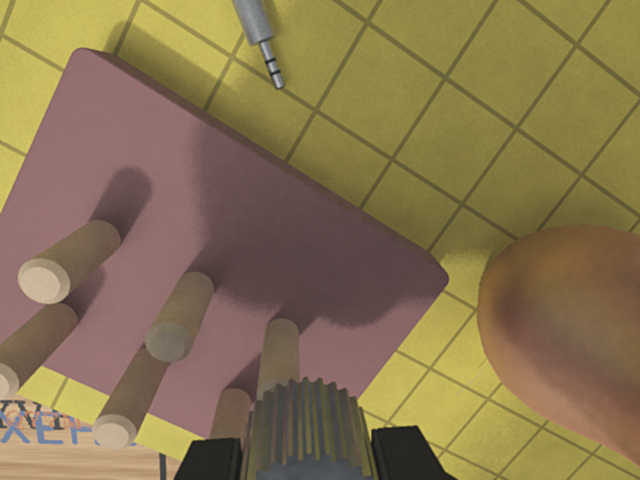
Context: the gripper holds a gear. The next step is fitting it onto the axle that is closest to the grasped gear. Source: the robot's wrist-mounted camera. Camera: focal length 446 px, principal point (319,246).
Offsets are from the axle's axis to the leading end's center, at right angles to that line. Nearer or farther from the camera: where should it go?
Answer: nearer

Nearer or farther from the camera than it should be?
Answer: farther

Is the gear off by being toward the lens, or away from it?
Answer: Away from the lens, 2.2 mm.

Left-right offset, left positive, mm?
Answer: -6.9 mm

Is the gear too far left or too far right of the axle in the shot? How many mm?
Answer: Right, 6.9 mm

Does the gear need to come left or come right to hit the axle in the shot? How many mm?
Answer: Left, 6.9 mm
